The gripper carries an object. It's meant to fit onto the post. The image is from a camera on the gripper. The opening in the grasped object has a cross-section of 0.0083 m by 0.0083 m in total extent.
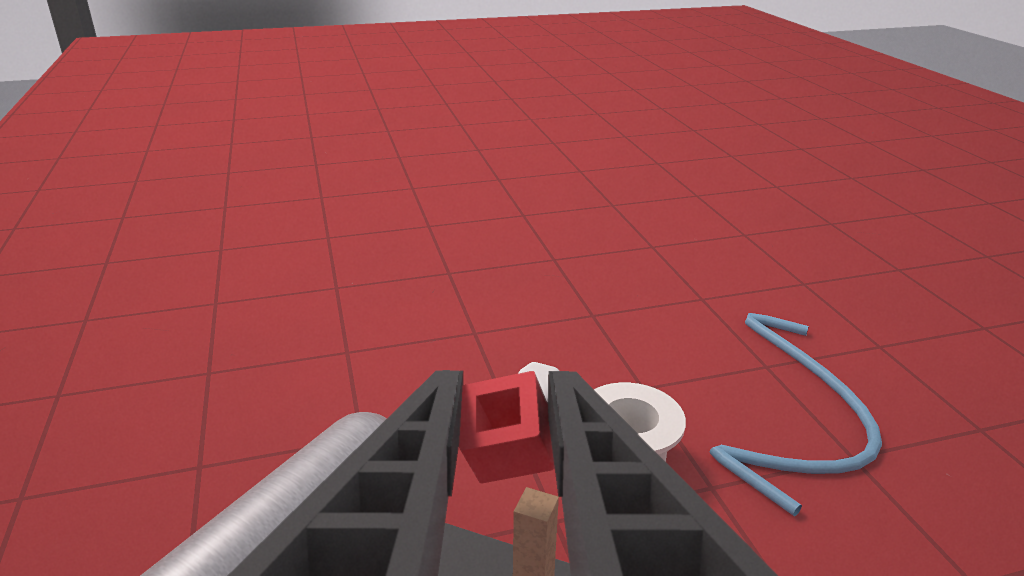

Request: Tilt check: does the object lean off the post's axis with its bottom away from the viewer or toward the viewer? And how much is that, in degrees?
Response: away, 14°

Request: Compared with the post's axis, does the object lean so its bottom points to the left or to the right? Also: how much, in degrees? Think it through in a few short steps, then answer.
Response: Bottom at (515, 444)
10 mm back along its center line: (500, 414)
If it were straight, that would be at (516, 403)
The difference has a component of 15.1 px to the left
At about 5.45 px/mm, that's 15.1 / 5.45 = 2.8 mm
Its rear end leans asin(2.8 / 10) = 16° that way, so its bottom points to the right
So: right, 16°

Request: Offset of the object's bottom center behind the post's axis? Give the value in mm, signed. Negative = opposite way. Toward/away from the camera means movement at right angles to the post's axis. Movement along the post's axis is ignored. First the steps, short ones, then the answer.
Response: Bottom at (515, 444), post at (536, 503)
Gap along the axis ≈ 15.8 mm
Pushed straight on, it lands at (514, 503)
Its miss has a component of 0.6 px toward the viewer
Scale that way ≈ 3.74 px/mm
Offset = 0.6 / 3.74 = 0.2 mm
So: -0.2

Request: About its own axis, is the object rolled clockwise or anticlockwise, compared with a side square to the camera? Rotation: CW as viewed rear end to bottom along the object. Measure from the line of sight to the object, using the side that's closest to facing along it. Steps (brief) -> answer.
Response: Across its bottom, its midline runs from (479, 451) to (552, 437)
Square to the camera, that would run from (481, 462) to (549, 427)
So it's rolled about 20° clockwise
So: clockwise

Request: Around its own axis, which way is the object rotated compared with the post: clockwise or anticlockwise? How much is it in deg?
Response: anticlockwise, 22°

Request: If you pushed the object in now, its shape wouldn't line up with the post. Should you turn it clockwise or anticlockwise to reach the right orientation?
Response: Turn it clockwise.
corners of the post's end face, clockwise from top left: (526, 487), (558, 496), (547, 521), (513, 511)
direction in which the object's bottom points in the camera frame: [0.28, 0.69, 0.67]
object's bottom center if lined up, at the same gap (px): (538, 444)
